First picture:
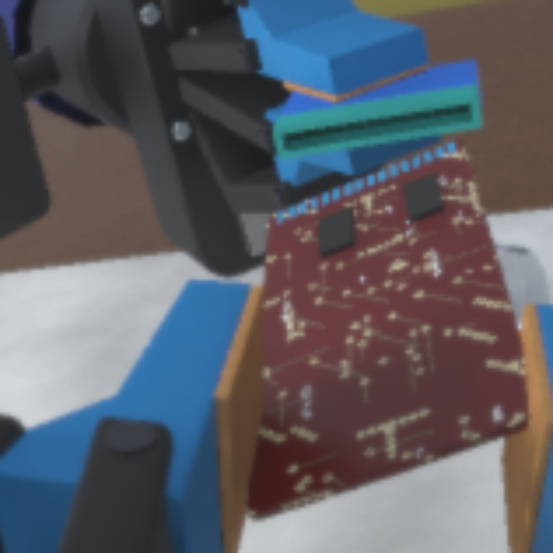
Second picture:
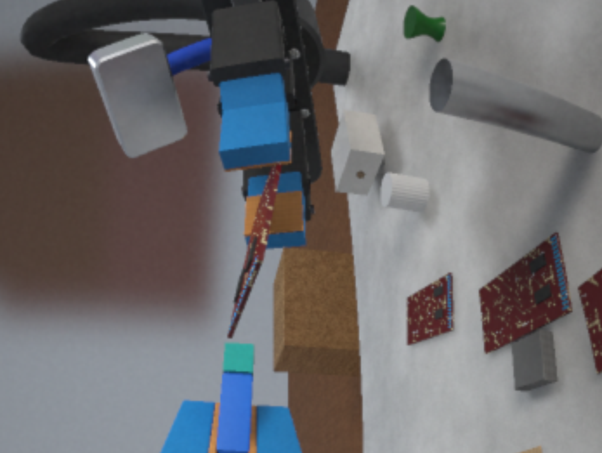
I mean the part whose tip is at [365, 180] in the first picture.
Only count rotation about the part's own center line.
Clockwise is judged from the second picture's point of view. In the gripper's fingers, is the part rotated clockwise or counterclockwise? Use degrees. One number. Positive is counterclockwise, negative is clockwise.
-26
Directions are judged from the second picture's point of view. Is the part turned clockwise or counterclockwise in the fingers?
clockwise
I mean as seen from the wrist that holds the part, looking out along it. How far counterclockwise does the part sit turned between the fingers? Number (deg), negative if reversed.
26
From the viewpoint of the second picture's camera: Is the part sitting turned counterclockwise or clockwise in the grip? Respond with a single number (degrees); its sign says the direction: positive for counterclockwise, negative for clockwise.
-26
